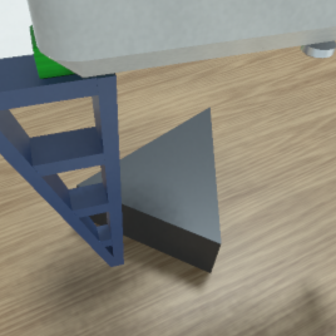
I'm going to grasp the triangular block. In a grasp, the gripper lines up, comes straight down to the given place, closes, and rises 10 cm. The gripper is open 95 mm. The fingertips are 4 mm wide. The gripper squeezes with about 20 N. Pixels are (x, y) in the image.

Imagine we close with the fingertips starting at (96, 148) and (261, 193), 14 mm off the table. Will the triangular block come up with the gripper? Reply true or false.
true
